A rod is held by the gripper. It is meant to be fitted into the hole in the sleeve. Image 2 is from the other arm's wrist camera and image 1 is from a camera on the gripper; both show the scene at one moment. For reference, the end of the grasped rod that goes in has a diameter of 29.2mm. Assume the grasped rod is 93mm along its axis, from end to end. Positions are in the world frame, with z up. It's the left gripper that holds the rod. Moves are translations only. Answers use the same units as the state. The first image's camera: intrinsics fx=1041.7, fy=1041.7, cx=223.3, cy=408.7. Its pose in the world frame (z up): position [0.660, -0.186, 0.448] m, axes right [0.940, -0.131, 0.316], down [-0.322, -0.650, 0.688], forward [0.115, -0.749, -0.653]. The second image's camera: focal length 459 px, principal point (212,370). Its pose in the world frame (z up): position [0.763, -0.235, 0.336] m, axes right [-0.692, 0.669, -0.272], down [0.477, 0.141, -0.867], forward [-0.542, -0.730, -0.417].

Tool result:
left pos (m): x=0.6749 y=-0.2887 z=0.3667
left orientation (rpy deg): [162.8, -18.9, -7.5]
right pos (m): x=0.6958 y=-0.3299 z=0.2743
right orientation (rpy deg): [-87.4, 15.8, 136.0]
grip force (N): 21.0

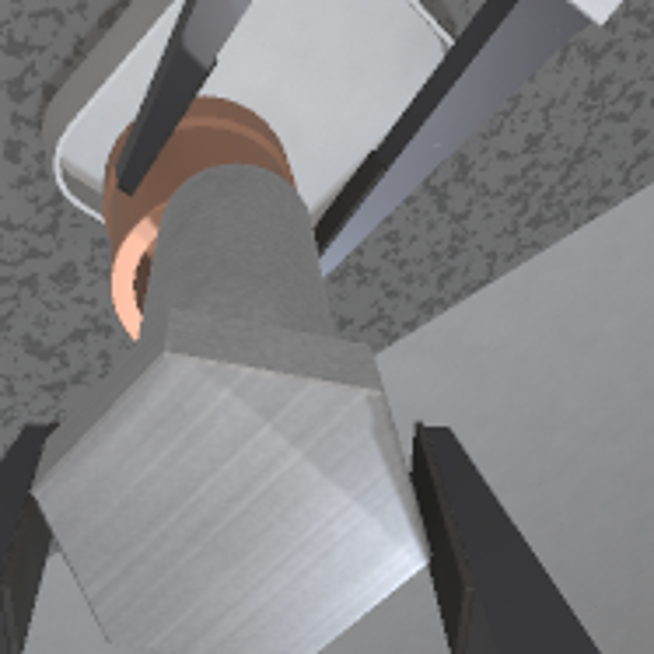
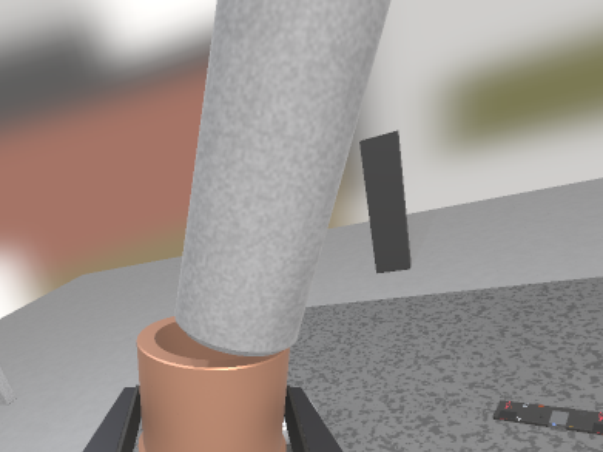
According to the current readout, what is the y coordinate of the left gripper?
-0.2887

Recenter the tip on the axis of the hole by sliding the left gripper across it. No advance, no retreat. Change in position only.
x=-0.0066 y=-0.0136 z=0.0013
